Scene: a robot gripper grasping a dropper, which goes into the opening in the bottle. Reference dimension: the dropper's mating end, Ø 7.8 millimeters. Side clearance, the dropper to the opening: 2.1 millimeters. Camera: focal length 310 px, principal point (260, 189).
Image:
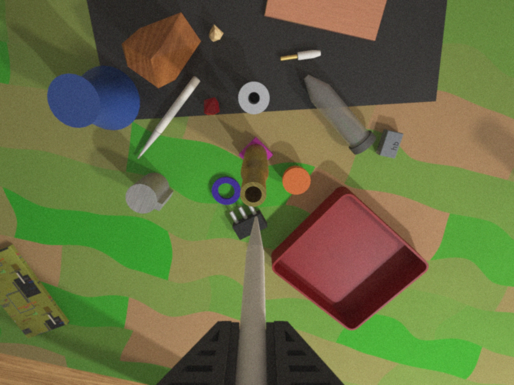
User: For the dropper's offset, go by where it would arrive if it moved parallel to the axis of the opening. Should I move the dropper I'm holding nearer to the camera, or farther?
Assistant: I should move it nearer.
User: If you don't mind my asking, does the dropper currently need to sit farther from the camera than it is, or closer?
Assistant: closer
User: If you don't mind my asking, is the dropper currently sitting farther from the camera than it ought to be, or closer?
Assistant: farther
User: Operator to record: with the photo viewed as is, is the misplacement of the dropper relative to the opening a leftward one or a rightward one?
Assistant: Rightward
